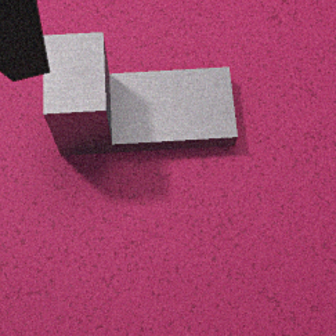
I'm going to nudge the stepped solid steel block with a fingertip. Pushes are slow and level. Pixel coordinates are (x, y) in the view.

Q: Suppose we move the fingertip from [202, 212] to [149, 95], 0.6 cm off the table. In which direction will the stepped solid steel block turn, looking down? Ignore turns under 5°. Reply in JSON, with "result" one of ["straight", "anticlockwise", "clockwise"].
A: {"result": "anticlockwise"}
